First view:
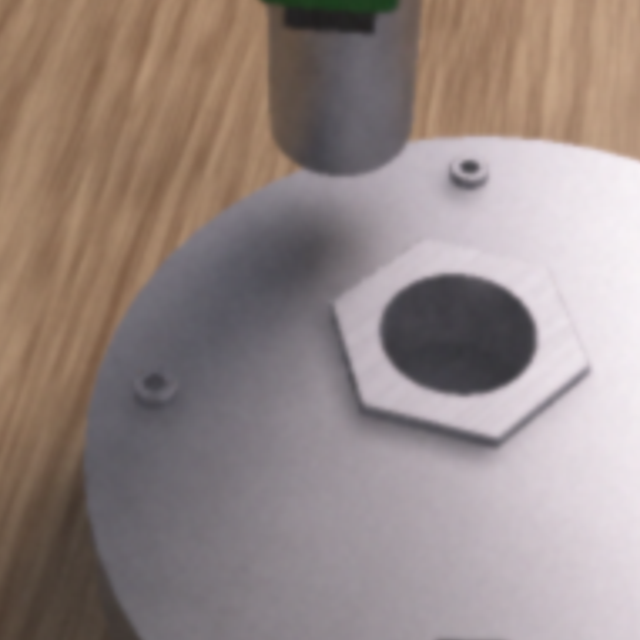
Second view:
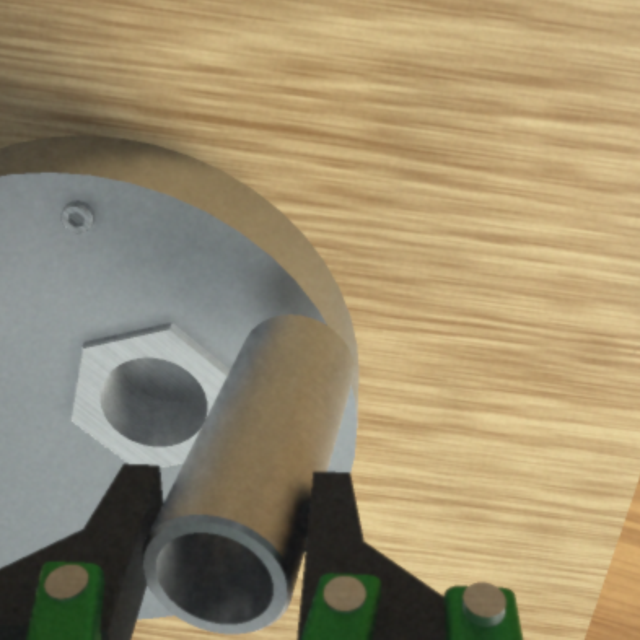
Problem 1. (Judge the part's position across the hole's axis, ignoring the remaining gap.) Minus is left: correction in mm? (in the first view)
16.9 mm
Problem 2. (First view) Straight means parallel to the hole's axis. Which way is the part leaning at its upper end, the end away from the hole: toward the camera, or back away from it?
Toward the camera
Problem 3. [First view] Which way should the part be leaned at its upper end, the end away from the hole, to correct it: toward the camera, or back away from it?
Back away from it
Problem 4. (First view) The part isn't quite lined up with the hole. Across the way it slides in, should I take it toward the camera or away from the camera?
toward
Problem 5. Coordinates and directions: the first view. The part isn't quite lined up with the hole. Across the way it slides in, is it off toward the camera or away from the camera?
away
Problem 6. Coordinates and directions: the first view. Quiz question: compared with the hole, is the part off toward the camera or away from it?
Away from it
